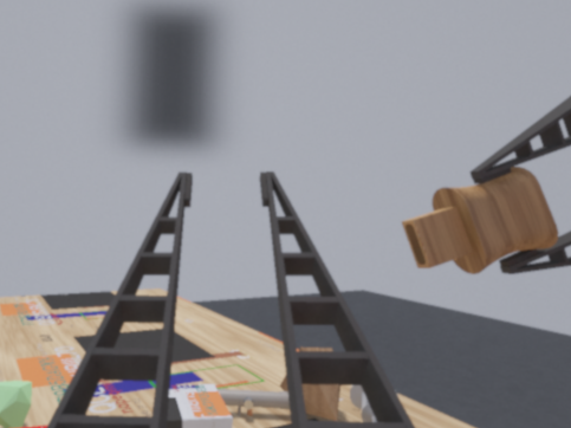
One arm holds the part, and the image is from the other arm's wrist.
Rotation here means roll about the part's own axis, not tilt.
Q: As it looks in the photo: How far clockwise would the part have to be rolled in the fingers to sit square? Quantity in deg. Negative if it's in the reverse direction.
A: 8

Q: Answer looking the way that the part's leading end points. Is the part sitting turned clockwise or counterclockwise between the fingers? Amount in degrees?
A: Clockwise, 8 degrees

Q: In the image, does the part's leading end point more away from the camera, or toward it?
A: Toward

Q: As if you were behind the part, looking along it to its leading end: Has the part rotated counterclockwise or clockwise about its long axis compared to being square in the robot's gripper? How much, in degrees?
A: Clockwise, 8 degrees

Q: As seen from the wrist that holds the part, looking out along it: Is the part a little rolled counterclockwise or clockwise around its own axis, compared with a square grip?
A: Clockwise
